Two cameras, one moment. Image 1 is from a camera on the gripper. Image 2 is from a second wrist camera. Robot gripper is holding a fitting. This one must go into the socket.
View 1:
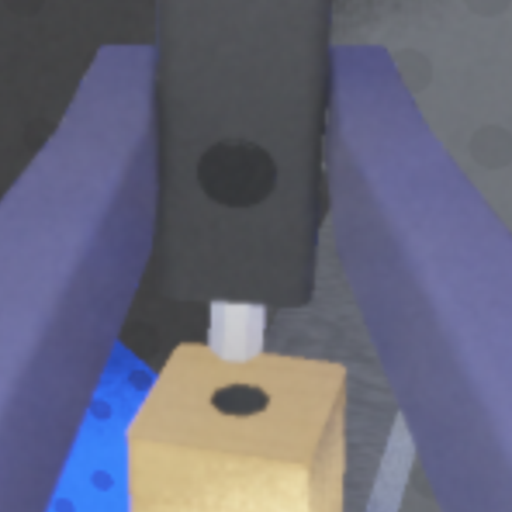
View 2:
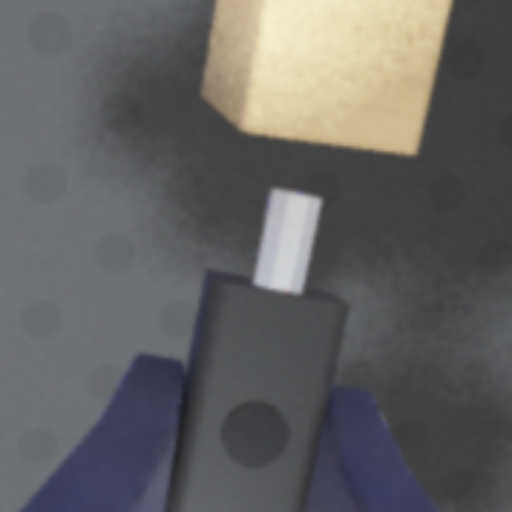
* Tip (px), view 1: (236, 344)
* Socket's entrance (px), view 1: (240, 399)
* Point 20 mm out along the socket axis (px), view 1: (239, 224)
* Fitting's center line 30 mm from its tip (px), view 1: (244, 90)
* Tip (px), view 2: (296, 193)
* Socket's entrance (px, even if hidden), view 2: (305, 123)
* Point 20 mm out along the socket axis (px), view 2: (270, 303)
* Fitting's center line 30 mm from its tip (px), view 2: (239, 463)
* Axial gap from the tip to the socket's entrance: 7 mm
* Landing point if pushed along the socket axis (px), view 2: (309, 125)
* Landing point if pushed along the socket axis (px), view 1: (236, 405)
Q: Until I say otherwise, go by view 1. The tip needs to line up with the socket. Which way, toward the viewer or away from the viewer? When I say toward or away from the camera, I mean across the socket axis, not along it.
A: Away
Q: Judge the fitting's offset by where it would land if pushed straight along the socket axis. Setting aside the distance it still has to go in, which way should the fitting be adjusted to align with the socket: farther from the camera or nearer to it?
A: Farther
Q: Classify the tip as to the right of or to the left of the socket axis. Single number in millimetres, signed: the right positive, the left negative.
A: 0
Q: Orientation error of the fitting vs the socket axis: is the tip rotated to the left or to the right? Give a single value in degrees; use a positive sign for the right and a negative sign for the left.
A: -1
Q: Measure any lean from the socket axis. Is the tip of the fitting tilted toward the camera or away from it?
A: away
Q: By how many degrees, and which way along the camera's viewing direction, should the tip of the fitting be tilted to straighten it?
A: 10° toward the camera
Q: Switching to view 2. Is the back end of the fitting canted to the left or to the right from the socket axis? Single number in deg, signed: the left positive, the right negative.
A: 1
